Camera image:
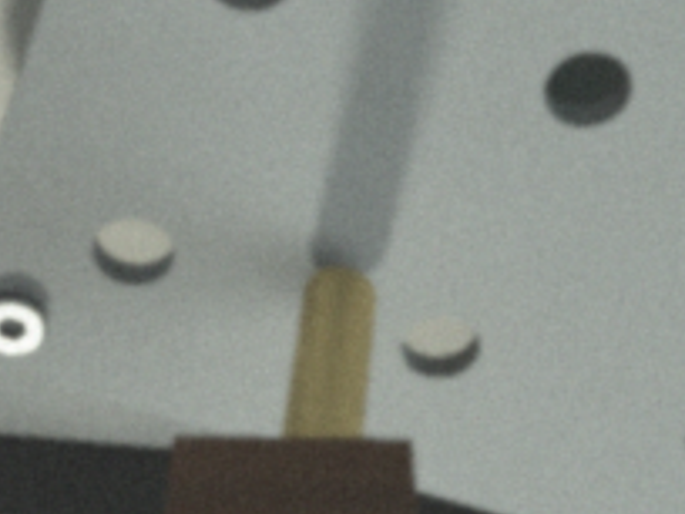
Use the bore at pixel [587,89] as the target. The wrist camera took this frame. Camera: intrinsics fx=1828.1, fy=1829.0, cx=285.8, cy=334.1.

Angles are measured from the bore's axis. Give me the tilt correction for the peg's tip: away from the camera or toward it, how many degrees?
Toward the camera, 2°
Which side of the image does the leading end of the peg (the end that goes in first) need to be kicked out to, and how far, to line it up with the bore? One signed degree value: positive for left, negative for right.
5°
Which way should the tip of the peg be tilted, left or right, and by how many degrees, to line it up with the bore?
Left, 5 degrees
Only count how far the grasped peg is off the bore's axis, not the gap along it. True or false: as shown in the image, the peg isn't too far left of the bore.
False
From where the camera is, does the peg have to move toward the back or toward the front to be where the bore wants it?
front
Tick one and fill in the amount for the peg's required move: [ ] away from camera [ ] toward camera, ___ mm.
Toward camera, 14.2 mm
